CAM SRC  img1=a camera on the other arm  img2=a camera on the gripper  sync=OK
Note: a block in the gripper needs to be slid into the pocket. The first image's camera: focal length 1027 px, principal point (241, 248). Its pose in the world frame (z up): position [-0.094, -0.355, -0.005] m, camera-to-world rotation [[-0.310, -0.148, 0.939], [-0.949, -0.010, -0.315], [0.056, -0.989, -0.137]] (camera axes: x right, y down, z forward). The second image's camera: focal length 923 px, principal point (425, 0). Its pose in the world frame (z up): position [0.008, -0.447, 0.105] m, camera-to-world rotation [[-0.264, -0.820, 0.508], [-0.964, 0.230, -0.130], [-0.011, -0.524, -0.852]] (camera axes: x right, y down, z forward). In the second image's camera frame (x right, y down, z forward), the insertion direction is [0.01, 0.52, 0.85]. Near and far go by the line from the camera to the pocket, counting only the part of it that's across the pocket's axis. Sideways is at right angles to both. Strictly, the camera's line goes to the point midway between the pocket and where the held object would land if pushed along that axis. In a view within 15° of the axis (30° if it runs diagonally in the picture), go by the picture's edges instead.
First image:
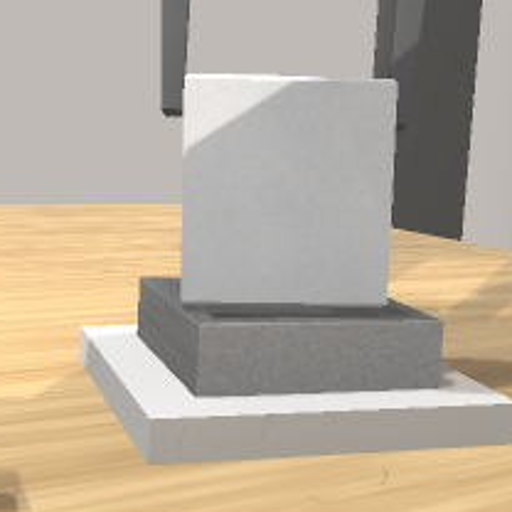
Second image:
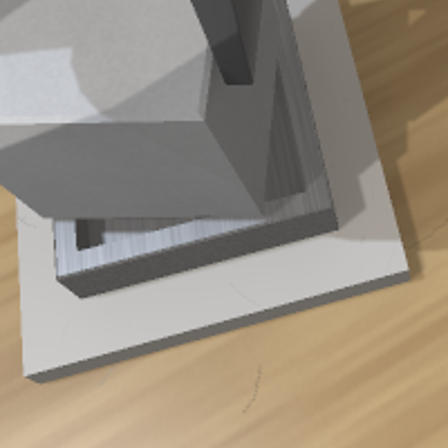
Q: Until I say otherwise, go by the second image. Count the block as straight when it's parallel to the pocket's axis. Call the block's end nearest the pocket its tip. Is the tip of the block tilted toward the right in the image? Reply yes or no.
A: yes
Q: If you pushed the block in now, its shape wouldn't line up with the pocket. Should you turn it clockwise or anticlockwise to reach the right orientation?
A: Turn it anticlockwise.
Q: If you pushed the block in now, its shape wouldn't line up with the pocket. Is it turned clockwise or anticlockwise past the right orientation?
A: It's turned clockwise past it.
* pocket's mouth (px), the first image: (280, 296)
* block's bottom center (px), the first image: (275, 287)
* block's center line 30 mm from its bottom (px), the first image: (280, 125)
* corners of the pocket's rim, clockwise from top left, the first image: (161, 279), (333, 279), (416, 316), (214, 318)
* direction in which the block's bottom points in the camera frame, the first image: [-0.02, 0.99, 0.15]
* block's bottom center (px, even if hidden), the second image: (169, 117)
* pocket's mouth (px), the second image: (178, 119)
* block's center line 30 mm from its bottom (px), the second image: (110, 30)
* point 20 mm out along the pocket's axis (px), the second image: (147, 64)
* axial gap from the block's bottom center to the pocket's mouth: 1.7 mm
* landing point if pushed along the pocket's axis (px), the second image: (172, 121)
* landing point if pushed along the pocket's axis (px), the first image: (275, 296)
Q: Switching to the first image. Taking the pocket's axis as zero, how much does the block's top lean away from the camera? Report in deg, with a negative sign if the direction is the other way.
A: -1
